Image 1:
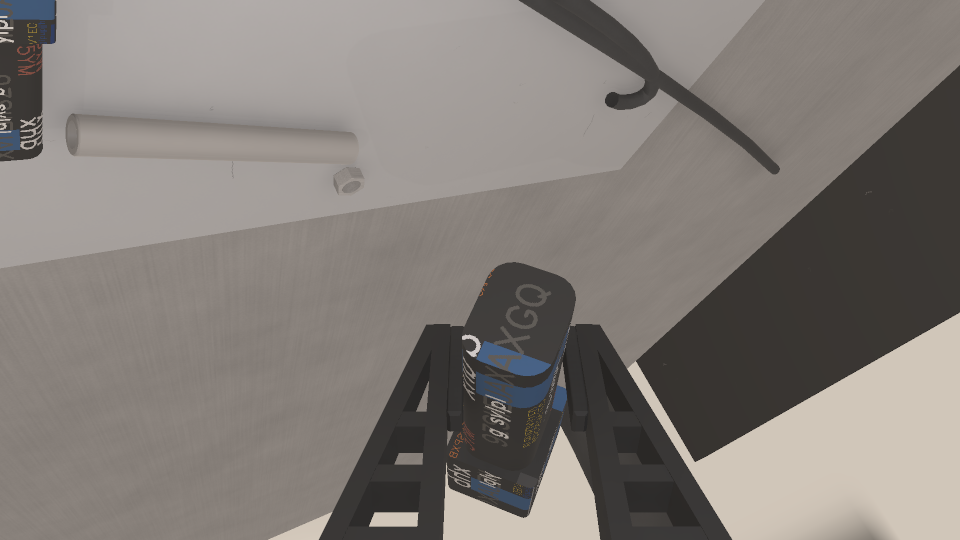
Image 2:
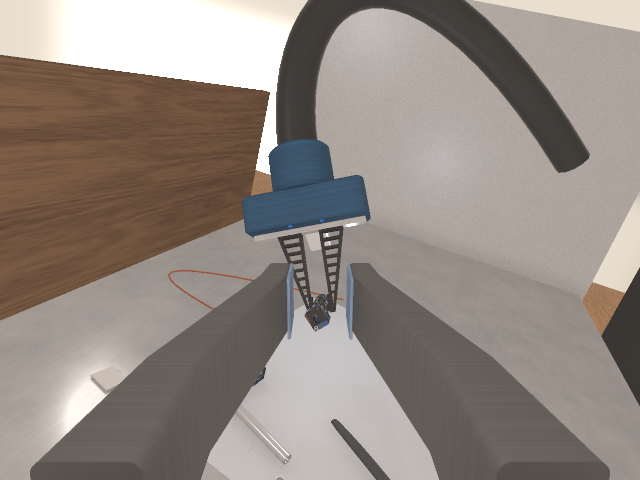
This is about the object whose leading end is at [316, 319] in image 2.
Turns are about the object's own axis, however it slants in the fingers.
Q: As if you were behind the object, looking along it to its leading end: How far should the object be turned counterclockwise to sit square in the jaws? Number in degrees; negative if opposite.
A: 22
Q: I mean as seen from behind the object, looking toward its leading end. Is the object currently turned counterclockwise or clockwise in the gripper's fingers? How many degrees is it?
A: clockwise, 22°
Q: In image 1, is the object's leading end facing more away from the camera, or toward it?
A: away
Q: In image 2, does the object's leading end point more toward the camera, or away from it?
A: toward
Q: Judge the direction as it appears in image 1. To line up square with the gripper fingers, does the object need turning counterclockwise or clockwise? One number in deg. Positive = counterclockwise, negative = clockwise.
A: 22
